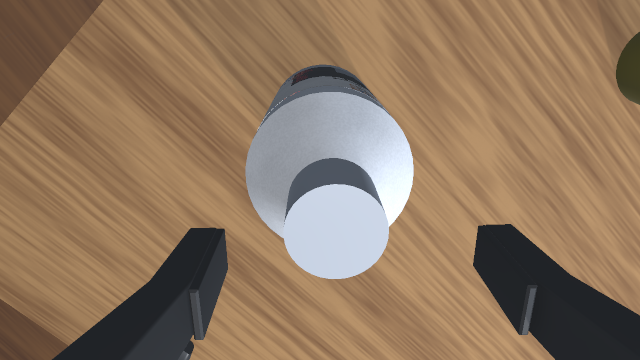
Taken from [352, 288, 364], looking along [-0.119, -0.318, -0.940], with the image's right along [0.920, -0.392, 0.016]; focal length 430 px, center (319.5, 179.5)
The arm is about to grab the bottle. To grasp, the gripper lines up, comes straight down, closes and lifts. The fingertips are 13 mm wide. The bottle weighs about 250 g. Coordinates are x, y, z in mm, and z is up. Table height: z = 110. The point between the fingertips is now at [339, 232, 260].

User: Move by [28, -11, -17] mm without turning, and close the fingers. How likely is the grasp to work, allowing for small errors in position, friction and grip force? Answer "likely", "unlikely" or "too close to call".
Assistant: unlikely
